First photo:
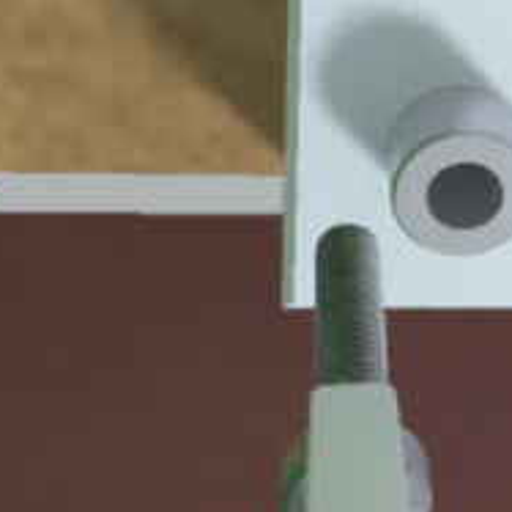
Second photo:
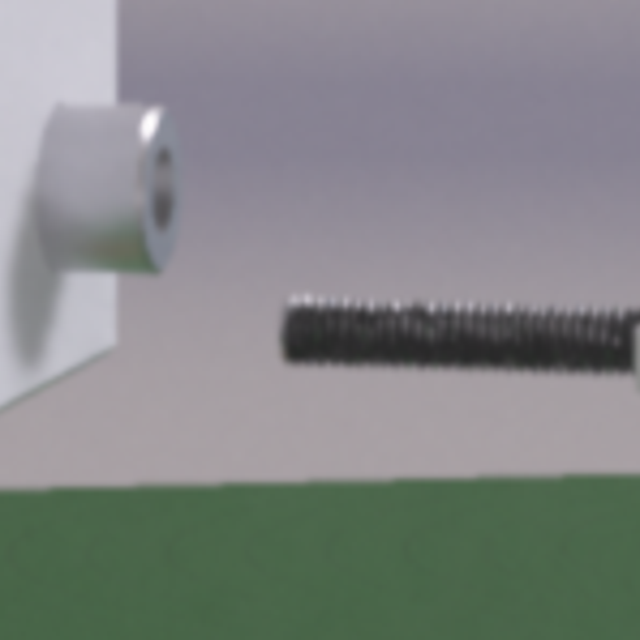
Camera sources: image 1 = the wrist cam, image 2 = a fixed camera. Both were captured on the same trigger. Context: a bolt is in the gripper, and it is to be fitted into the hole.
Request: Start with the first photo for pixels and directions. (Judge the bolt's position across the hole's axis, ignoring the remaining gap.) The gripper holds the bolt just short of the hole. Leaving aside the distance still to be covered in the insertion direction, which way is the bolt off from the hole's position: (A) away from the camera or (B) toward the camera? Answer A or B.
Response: B

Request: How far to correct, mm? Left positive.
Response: -9.5 mm
